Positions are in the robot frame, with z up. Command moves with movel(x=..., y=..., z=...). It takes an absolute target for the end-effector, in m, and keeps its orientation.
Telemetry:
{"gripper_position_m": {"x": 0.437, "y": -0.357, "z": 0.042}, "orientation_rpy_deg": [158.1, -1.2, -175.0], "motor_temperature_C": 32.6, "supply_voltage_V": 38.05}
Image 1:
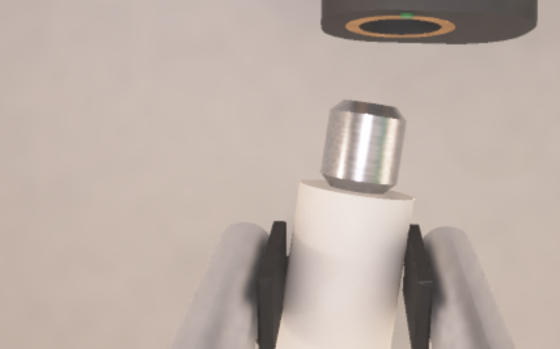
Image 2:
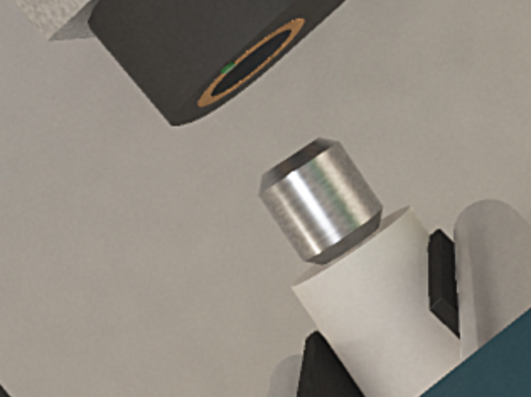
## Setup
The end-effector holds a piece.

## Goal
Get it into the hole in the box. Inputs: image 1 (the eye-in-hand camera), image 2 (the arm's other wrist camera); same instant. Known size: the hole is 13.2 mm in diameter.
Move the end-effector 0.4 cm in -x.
movel(x=0.433, y=-0.357, z=0.042)
